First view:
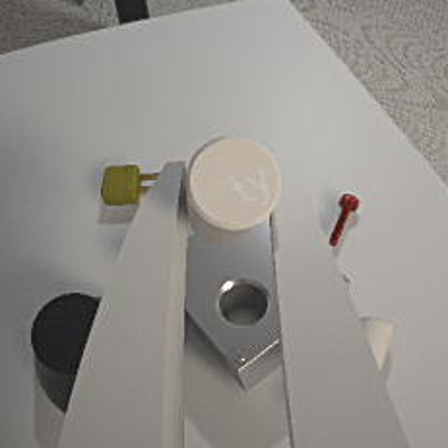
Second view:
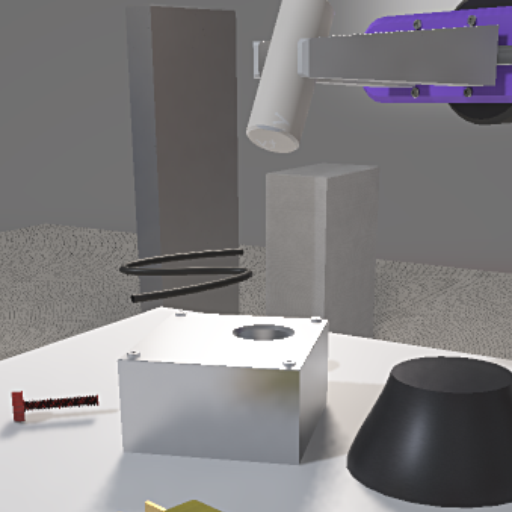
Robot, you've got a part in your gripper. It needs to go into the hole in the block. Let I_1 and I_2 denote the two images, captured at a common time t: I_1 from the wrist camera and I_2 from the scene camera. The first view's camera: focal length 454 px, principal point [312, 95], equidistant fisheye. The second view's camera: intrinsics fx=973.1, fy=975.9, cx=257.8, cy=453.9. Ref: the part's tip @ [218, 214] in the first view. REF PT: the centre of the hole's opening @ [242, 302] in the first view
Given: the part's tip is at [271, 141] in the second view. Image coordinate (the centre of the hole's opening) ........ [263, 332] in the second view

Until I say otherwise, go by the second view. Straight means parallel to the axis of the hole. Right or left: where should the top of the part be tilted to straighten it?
left
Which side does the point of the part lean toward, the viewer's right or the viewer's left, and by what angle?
The viewer's left, 15°
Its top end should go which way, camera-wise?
Toward the camera.
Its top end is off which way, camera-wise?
Away from the camera.
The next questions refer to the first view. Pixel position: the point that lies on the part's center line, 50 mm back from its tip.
[229, 190]
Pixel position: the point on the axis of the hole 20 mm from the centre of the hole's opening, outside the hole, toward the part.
[239, 285]
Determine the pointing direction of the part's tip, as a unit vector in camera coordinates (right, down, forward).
[-0.25, 0.38, 0.89]
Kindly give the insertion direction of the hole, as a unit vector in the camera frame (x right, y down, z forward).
[-0.03, 0.79, 0.62]
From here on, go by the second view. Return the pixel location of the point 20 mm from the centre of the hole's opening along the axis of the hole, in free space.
[263, 289]
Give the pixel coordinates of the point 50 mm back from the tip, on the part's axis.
[300, 34]
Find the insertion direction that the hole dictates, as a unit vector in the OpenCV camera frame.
[0.01, 0.93, 0.38]
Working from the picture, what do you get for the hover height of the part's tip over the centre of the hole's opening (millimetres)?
84.7 mm
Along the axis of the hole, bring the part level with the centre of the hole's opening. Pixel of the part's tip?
[271, 331]
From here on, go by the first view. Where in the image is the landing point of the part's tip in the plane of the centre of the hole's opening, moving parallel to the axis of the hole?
[239, 308]
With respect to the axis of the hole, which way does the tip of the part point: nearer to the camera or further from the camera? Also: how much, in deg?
Further, 31 degrees
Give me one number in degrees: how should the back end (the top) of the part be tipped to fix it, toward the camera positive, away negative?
-31°
